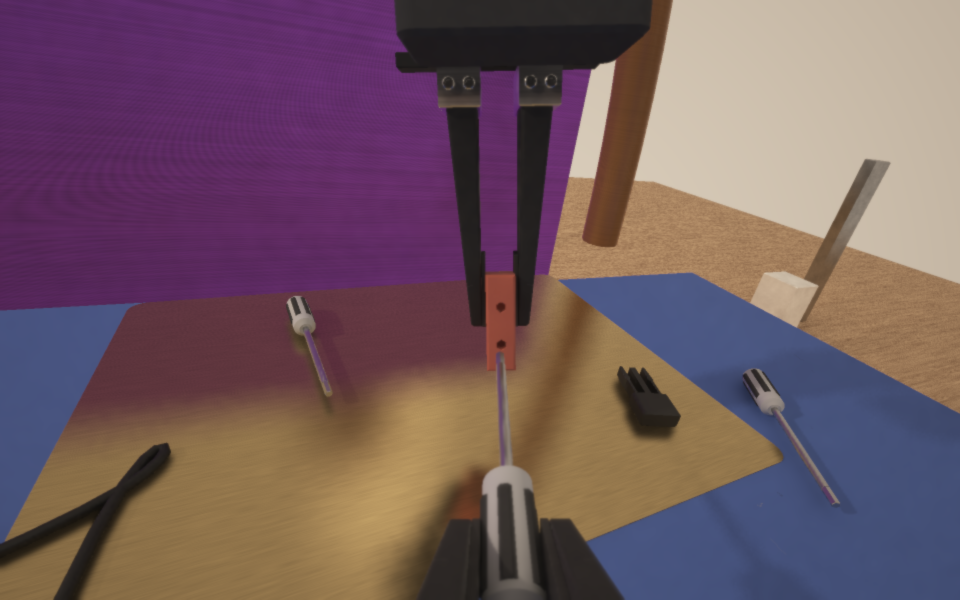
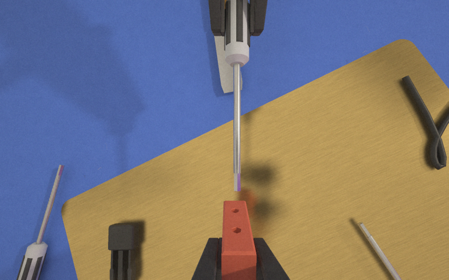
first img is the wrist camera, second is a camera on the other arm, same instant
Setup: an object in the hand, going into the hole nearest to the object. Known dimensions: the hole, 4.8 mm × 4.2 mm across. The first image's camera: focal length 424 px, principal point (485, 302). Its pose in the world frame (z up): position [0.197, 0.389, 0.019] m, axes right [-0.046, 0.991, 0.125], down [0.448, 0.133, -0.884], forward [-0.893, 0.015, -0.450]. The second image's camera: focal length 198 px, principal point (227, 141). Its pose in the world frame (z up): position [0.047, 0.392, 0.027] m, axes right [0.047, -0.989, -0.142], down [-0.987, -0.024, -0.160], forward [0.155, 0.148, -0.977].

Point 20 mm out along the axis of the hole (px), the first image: (503, 356)
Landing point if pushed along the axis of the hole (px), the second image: (236, 208)
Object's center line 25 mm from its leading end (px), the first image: (501, 385)
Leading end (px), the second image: (237, 191)
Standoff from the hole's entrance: 10.6 mm
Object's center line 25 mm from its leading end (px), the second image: (237, 146)
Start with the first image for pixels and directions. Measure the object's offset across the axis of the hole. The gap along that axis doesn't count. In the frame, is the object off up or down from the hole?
down
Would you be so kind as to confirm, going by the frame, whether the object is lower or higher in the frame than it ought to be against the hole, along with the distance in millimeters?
Lower, 2.0 mm
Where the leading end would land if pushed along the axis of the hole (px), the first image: (499, 349)
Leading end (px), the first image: (499, 355)
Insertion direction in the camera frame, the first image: [0.00, -0.15, 0.99]
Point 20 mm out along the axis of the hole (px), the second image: (235, 176)
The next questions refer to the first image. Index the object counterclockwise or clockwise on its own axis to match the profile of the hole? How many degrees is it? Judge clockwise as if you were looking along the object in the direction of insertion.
Hard to tell from this view: probably between 20.0° clockwise and 8.0° counterclockwise. I'd look again from closer, or from another side.
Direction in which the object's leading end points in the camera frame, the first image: [0.00, -0.37, 0.93]
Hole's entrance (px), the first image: (501, 345)
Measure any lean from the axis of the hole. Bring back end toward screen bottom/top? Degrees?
Toward screen top, 13.2°
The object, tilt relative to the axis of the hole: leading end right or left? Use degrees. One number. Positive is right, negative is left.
0.0
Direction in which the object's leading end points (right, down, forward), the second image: [0.00, 1.00, -0.07]
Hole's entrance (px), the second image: (235, 210)
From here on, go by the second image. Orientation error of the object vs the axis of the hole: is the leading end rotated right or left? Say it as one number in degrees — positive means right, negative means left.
0.5
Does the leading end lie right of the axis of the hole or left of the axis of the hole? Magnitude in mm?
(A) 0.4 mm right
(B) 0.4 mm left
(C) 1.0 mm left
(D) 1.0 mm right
D
